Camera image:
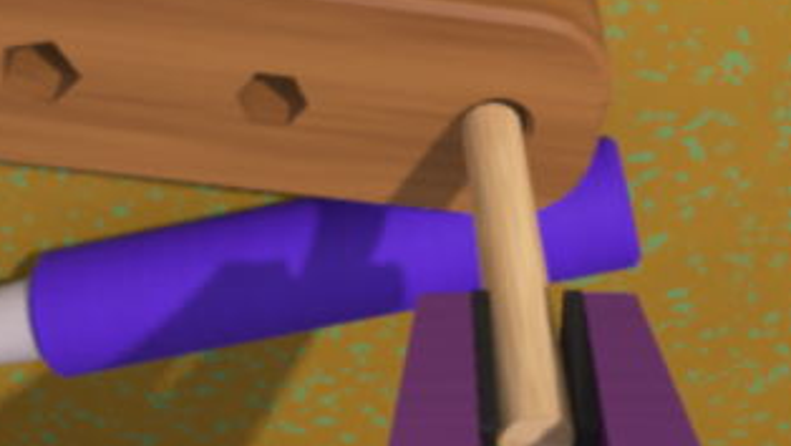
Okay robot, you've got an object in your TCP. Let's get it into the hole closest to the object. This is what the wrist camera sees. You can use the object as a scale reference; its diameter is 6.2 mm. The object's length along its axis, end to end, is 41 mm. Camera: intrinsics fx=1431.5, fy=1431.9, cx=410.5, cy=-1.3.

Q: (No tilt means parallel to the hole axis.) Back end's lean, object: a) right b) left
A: a
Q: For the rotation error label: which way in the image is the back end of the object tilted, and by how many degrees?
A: Right, 2°
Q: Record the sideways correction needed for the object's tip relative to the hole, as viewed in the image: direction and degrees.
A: Right, 2°
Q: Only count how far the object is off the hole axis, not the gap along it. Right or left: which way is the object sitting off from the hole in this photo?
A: left
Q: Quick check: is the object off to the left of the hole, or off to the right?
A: It's off to the left.
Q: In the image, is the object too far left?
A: Yes
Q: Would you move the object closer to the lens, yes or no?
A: No
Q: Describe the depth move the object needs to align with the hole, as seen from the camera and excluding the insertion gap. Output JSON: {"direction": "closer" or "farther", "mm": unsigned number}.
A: {"direction": "farther", "mm": 1.5}
